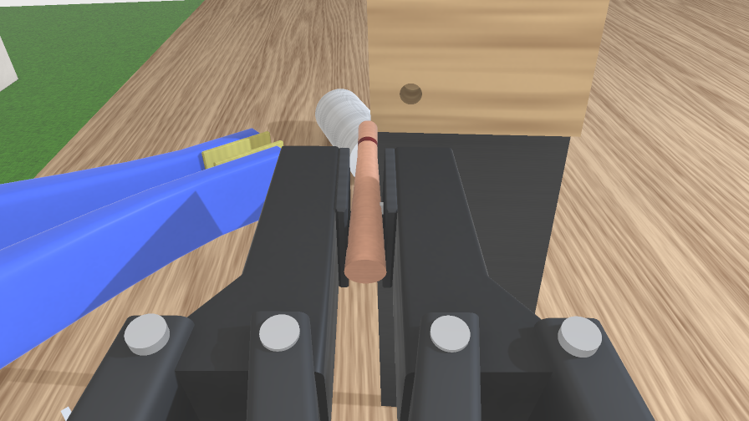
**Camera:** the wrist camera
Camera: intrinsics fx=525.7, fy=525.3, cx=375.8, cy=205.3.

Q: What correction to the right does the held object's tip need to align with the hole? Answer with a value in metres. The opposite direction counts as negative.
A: 0.007
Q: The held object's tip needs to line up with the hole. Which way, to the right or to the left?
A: right
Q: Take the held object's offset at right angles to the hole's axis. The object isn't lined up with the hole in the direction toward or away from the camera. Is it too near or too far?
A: Too far
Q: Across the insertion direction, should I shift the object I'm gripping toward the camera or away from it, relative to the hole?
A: I should shift it toward the camera.
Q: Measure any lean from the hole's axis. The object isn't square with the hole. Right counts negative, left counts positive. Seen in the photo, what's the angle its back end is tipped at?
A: -8°
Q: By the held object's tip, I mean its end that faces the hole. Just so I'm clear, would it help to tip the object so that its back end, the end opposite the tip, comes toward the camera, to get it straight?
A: Yes
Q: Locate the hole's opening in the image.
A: (410, 94)
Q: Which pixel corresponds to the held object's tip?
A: (367, 127)
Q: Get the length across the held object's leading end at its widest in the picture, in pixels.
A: 19
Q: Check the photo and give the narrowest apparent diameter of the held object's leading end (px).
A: 14
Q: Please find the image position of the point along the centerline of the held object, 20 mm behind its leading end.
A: (366, 201)
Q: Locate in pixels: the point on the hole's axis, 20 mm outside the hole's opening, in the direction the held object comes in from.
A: (404, 141)
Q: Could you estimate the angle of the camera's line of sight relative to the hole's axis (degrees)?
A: 22
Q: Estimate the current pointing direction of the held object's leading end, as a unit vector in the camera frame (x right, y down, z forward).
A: [0.00, -0.75, 0.66]
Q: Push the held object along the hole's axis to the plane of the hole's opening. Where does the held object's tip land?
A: (368, 125)
